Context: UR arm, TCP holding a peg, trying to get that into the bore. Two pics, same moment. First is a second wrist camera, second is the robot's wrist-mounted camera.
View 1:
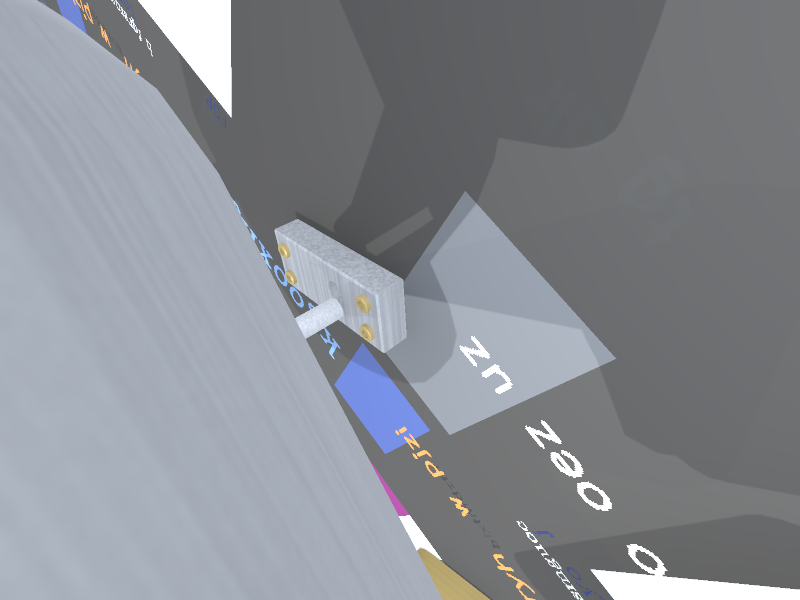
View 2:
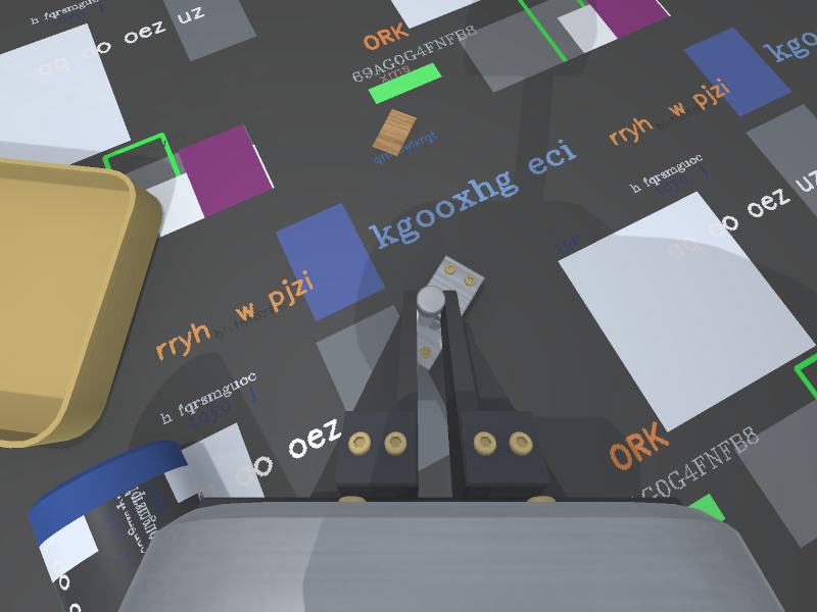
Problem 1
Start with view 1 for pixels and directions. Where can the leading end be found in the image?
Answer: (336, 307)

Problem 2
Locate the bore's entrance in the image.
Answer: (335, 291)

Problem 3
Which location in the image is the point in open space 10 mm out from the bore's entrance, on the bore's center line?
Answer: (307, 307)

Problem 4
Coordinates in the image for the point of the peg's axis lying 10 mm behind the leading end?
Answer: (308, 323)

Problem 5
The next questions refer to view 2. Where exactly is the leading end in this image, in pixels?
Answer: (425, 319)

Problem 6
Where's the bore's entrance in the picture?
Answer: (434, 322)

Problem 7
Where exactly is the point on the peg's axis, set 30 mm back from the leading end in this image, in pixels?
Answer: (429, 303)

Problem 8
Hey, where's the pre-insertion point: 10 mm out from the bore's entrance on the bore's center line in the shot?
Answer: (436, 318)

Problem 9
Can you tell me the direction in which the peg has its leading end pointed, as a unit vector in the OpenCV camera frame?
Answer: [-0.02, 0.21, 0.98]

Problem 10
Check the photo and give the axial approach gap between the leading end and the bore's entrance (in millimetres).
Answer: 1.6 mm

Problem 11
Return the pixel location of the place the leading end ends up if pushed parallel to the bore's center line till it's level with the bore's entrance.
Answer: (425, 320)

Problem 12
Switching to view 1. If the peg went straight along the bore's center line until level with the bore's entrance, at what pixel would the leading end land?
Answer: (340, 305)

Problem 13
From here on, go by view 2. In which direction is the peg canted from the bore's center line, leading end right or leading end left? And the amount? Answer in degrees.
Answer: Left, 1 deg

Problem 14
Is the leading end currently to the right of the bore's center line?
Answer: No

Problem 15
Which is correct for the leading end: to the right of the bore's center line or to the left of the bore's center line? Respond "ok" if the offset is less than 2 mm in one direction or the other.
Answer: Left
